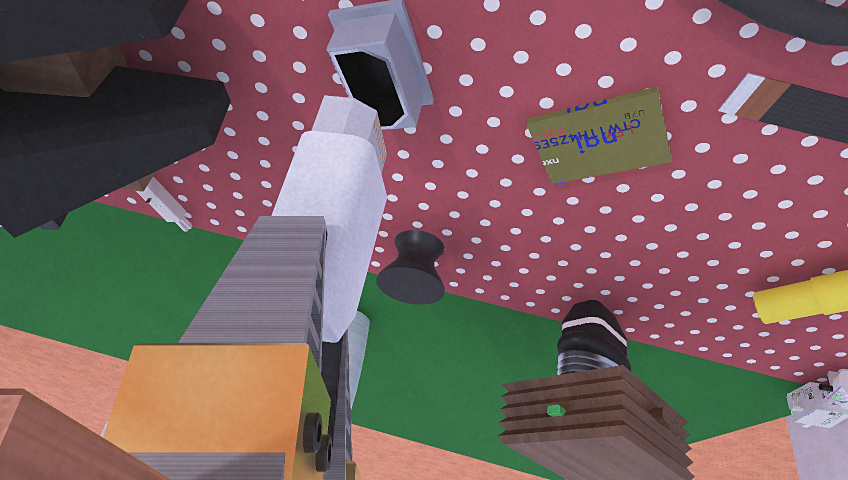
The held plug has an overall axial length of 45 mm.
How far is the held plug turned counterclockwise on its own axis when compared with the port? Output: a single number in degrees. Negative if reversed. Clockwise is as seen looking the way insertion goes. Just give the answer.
-12
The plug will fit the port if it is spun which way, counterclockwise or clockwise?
counterclockwise
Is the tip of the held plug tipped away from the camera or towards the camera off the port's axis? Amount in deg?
9 degrees towards
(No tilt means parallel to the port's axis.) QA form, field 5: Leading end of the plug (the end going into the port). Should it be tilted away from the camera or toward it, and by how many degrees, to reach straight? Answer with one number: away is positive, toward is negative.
9°
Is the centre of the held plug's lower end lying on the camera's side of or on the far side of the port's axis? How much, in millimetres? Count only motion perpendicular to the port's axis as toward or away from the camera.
0.1 mm to the far side
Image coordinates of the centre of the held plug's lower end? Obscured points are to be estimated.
(359, 130)
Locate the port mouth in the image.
(373, 91)
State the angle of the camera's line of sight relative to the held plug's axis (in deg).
54
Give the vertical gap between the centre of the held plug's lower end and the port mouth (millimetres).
13.3
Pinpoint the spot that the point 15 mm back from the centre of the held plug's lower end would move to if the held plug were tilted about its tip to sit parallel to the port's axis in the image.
(341, 180)
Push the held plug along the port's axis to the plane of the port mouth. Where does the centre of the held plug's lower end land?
(372, 91)
